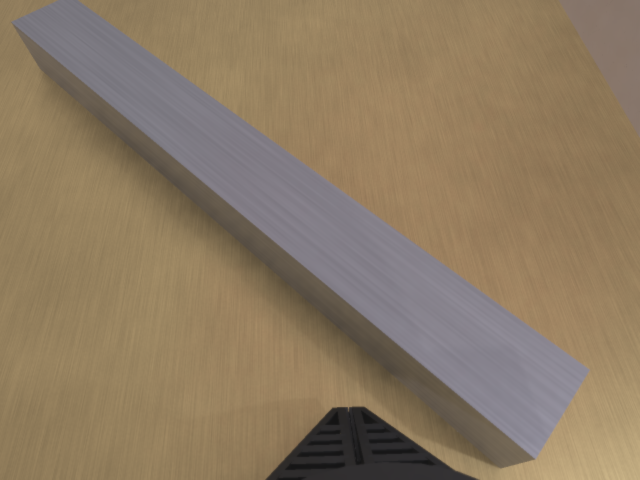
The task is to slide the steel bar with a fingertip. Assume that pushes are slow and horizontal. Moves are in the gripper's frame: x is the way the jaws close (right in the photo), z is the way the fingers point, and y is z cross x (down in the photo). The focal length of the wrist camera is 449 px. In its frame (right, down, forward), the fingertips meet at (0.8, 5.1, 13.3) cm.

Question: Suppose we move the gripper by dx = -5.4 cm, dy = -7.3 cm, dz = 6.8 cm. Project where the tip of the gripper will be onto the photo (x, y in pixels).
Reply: (201, 161)

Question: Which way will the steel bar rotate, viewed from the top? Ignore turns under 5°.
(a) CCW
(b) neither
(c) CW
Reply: b

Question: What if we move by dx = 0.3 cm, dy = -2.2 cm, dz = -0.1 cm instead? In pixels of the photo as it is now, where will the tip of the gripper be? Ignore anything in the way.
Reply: (359, 343)

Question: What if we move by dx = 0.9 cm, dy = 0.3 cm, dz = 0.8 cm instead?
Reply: (374, 407)

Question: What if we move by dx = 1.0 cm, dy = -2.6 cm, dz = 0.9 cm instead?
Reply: (379, 319)
